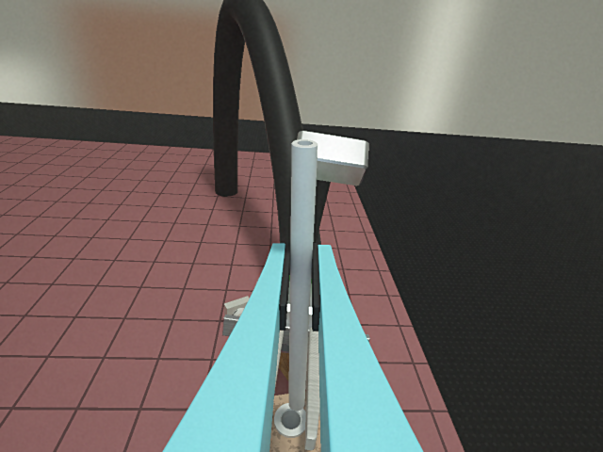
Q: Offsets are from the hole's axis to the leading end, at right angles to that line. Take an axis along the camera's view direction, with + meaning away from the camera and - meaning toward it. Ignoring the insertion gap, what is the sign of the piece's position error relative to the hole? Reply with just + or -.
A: +

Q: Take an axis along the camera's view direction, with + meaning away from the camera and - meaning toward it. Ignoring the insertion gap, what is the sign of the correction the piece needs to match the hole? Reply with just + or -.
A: -

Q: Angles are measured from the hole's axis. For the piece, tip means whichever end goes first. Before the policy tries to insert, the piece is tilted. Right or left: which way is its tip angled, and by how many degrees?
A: Right, 3 degrees

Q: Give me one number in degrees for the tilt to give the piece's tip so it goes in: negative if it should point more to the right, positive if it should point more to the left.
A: +3°

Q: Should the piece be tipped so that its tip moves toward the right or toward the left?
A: Its tip should move toward the left.

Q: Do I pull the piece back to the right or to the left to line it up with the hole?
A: left

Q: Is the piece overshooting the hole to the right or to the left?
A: right
